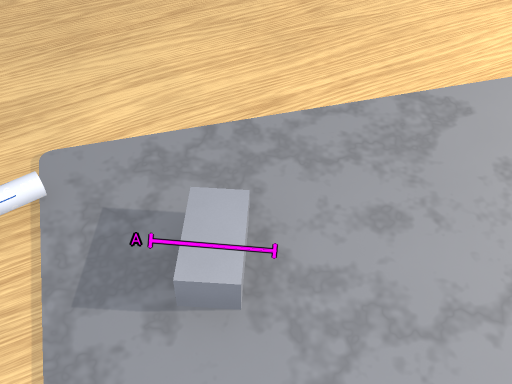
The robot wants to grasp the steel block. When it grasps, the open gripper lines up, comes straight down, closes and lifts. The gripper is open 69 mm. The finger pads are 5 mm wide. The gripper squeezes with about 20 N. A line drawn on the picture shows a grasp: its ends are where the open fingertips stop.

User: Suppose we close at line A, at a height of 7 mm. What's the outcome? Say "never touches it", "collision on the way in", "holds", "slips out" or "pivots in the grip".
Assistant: holds

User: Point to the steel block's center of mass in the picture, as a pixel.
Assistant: (214, 245)
